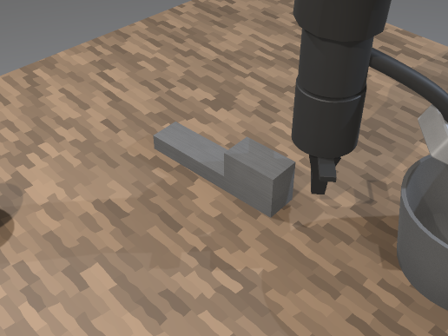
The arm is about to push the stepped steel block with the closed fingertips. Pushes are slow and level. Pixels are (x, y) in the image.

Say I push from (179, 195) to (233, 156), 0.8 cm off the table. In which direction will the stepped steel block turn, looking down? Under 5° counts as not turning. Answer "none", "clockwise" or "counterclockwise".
clockwise
